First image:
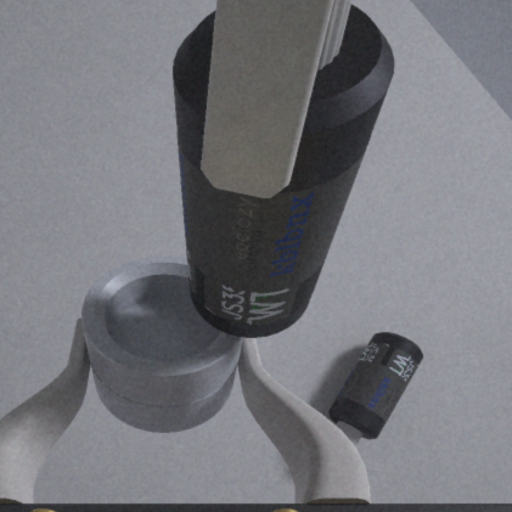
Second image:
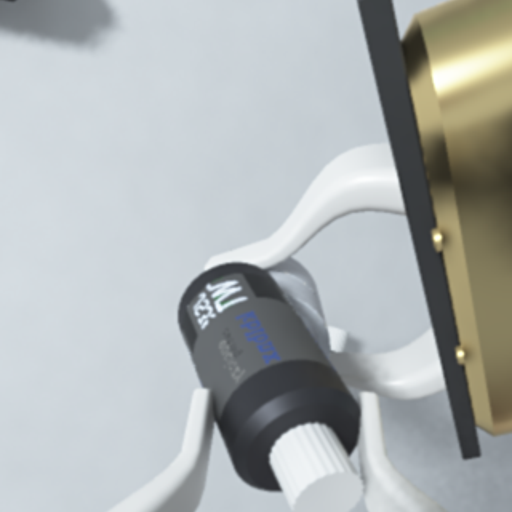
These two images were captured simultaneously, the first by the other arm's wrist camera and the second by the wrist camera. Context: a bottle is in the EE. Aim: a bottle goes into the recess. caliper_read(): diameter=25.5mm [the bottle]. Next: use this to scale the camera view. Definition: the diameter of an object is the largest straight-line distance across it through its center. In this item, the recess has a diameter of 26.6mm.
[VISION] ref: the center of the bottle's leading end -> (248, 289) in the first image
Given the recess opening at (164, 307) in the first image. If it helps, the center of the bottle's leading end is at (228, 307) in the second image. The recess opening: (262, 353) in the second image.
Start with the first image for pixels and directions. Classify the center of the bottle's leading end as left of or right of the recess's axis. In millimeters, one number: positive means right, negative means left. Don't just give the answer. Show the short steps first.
Leading end at (248, 289), recess at (164, 307)
Gap along the axis ≈ 3.9 mm
Pushed straight in, it lands at (246, 302)
Its miss has a component of 81.2 px right
Scale that way ≈ 4.54 px/mm
Offset = 81.2 / 4.54 = 17.9 mm
Answer: 17.9
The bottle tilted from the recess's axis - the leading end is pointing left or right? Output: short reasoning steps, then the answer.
Leading end at (248, 289)
20 mm back along its center line: (257, 226)
If it were straight, that would be at (265, 208)
The difference has a component of 7.4 px left
At about 5.69 px/mm, that's 7.4 / 5.69 = 1.3 mm
Its rear end leans asin(1.3 / 20) = 4° that way, so its leading end points right
Answer: Right
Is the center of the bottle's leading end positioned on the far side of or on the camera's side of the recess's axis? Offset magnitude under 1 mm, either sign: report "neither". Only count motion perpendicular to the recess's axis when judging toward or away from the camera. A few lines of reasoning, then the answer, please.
The first image: leading end at (248, 289), recess at (164, 307)
The second image: leading end at (228, 307), recess at (262, 353)
Let g be the gap along the axis, d the offset away from the first image's camera, and s the offset to the right in the first image
s ≈ 17.9 mm
In the first image it looks 3.9 mm out along the axis: 0.7 g + 0.71 d - 0.09 s = 3.9
In the second image it looks -6.8 mm across the axis (right is positive): -0.99 d - 0.16 s = -6.8
Solving: g = 3.8 mm, d = 4.0 mm
Answer: Far side
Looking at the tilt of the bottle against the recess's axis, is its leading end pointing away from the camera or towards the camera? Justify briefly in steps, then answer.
If it were straight, the bottle would be seen about 48° from end-on
It's seen about 34° from end-on
Its rear end leans 48 - 34 = 14° towards the camera, so its leading end points away from the camera
Answer: Away
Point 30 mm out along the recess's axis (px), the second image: (271, 431)
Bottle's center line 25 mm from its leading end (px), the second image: (260, 368)
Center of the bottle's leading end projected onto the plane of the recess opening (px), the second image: (228, 299)
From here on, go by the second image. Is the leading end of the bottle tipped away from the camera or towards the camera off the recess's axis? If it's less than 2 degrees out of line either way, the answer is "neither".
neither
